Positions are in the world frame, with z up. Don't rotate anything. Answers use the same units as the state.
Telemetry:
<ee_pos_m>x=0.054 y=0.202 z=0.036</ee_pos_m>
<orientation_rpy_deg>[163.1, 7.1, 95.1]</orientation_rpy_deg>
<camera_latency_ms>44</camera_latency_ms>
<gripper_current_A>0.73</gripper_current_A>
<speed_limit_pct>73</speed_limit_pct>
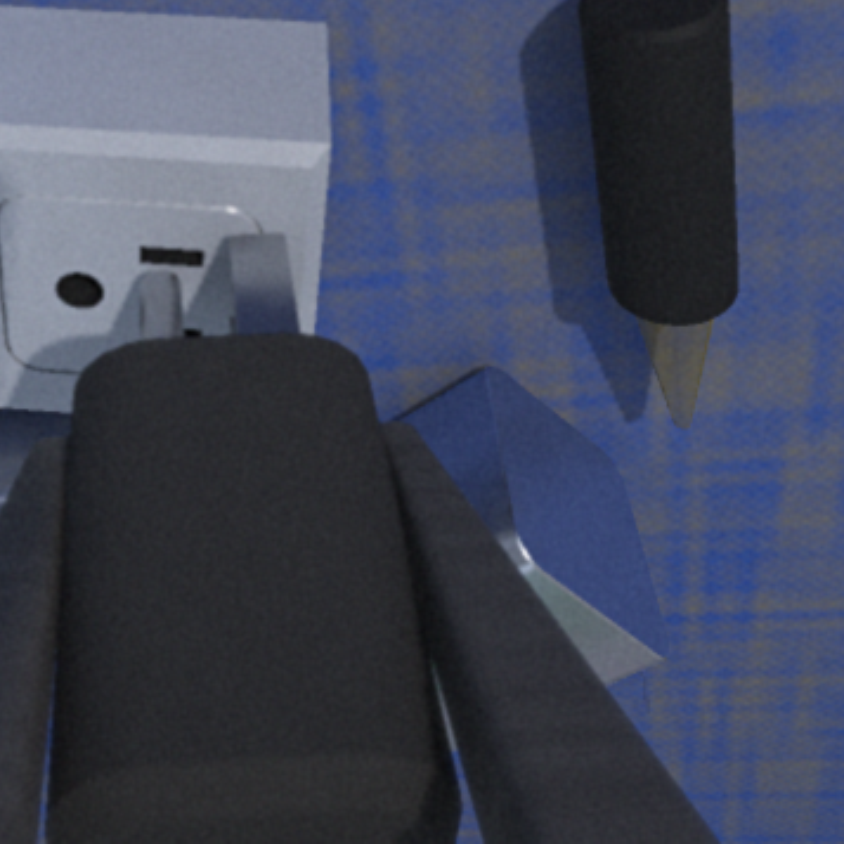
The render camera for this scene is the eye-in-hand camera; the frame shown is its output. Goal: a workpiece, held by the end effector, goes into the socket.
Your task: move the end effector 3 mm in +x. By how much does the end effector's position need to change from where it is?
x=0.003 y=0.000 z=0.000
